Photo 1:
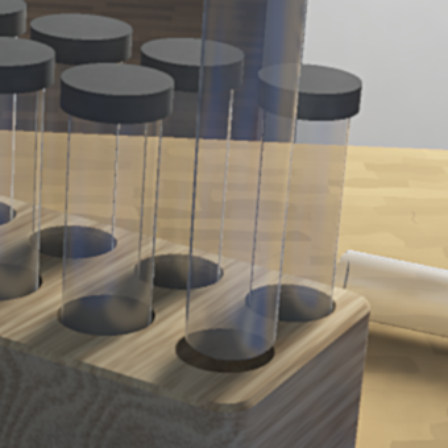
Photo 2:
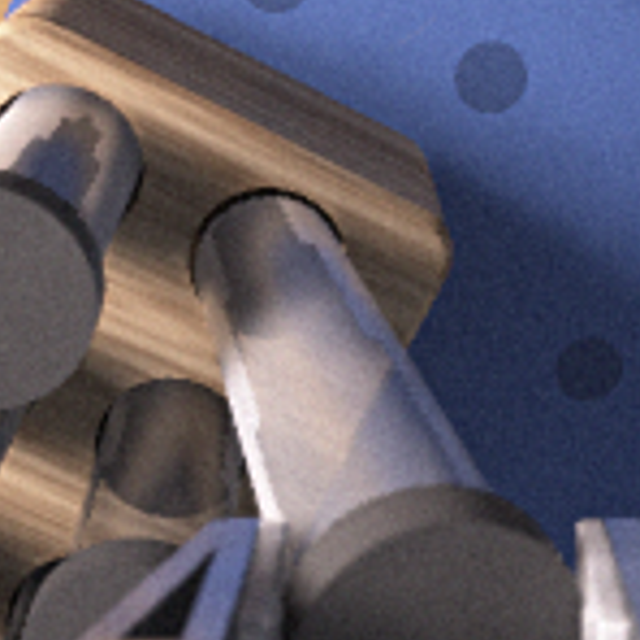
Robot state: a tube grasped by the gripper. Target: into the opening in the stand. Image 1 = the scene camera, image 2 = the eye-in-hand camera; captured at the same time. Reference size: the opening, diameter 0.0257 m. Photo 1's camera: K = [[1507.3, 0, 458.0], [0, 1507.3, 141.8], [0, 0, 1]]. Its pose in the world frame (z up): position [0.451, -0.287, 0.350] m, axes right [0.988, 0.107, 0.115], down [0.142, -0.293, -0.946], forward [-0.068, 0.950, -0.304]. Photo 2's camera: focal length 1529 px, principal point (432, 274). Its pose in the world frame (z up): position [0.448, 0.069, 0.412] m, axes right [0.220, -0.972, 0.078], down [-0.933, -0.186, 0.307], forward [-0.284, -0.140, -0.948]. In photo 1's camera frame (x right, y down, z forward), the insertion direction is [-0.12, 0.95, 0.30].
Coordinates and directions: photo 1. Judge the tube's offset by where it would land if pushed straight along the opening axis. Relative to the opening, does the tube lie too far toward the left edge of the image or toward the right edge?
It lies too far toward the right edge.
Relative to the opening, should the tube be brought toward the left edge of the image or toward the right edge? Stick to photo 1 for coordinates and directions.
It should be brought toward the left edge.
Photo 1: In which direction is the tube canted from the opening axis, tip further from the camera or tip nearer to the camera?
Further
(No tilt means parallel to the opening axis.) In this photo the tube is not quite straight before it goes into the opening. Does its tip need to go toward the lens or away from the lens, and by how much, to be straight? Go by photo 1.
Toward the lens, 9°
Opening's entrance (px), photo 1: (225, 350)
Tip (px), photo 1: (230, 336)
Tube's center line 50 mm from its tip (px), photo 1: (242, 166)
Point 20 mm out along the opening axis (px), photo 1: (230, 278)
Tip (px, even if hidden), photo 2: (267, 265)
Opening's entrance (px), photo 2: (268, 264)
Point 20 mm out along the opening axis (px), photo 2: (265, 305)
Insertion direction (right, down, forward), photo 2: [-0.08, -0.31, 0.95]
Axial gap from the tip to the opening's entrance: 4 mm
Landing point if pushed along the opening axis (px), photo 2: (267, 258)
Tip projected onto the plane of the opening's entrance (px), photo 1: (229, 350)
